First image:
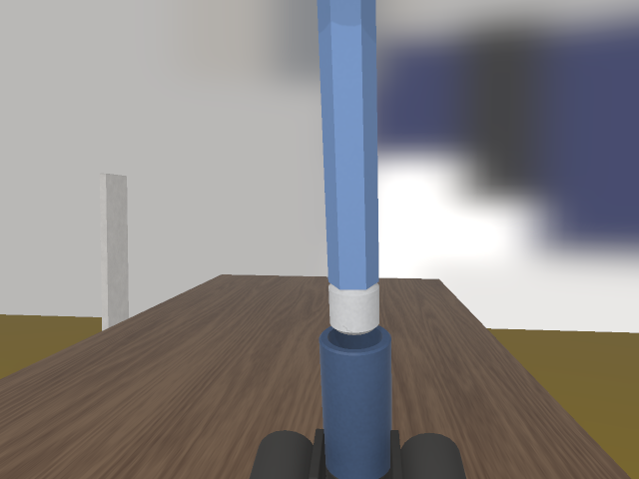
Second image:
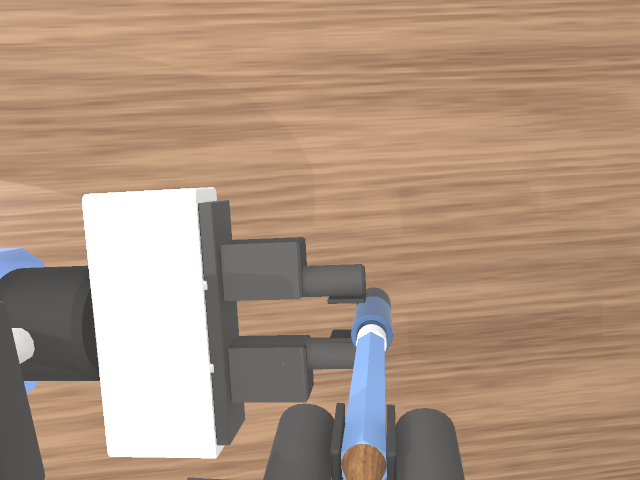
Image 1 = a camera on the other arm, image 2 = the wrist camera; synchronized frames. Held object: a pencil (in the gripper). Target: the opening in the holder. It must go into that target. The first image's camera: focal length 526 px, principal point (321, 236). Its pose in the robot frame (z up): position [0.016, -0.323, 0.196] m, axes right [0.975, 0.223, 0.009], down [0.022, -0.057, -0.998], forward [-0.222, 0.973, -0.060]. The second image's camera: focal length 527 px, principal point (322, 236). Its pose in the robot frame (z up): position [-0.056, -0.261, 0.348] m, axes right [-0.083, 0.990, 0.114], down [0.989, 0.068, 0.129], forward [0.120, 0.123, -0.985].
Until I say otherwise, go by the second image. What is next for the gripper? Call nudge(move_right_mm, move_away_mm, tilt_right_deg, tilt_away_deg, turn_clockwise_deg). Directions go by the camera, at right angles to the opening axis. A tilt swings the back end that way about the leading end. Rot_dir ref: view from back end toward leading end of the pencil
nudge(0.0, 0.0, 0, 0, 0)
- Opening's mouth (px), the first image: (355, 336)
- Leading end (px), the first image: (354, 326)
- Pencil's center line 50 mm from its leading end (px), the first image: (348, 70)
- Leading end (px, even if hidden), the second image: (371, 337)
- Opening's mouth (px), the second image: (371, 335)
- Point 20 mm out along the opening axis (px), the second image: (370, 354)
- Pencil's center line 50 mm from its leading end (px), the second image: (368, 395)
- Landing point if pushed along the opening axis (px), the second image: (371, 335)
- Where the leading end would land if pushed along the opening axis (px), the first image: (355, 336)

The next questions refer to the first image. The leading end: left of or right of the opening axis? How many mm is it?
0.0 mm
